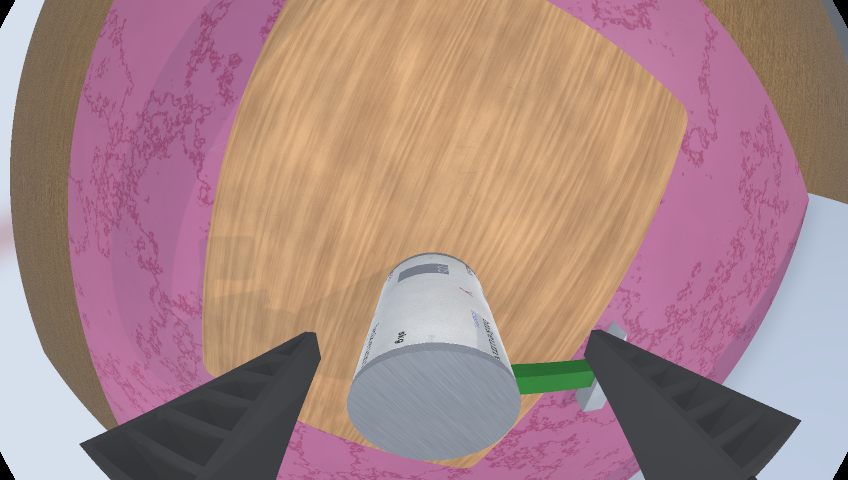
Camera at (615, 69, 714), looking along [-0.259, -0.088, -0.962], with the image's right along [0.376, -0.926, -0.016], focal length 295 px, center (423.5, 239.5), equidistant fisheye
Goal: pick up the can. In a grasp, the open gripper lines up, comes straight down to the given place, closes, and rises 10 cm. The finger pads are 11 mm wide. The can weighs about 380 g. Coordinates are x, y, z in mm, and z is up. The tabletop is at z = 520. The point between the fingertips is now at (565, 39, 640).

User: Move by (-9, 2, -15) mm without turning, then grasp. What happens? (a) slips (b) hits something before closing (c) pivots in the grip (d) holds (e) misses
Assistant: a

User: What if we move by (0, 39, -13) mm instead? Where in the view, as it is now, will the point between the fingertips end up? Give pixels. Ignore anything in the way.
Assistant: (348, 289)

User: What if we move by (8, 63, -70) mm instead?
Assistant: (339, 210)

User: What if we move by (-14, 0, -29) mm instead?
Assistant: (438, 333)

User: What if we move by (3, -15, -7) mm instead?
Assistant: (501, 344)

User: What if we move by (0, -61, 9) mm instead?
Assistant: (606, 401)

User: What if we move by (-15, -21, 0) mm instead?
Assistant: (493, 396)

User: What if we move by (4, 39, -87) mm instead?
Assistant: (384, 228)

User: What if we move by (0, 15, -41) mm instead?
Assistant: (417, 281)
